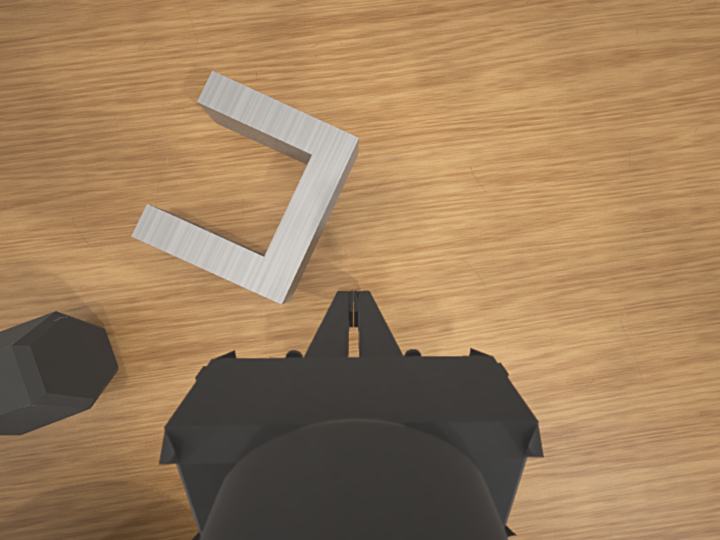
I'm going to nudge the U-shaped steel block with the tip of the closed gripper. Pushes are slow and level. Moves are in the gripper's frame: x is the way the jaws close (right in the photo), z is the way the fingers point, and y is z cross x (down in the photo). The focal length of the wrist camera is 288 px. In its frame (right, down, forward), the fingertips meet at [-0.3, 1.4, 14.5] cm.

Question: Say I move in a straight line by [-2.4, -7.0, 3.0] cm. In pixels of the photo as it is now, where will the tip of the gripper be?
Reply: [306, 148]

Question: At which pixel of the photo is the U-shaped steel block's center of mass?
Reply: [267, 198]

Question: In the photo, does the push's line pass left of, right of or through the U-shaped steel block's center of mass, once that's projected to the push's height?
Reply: Right of it

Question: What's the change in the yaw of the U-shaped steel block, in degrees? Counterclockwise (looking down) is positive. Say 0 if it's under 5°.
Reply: 24
